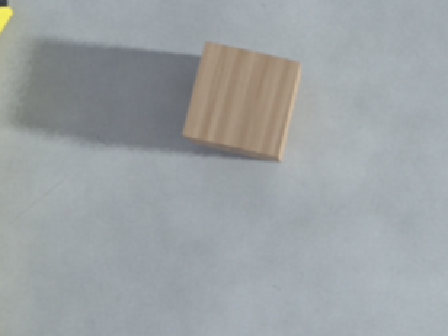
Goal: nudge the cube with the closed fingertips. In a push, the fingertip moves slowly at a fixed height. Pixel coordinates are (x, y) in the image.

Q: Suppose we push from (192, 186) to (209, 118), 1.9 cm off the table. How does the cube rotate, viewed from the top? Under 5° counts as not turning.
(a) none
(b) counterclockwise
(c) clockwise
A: c
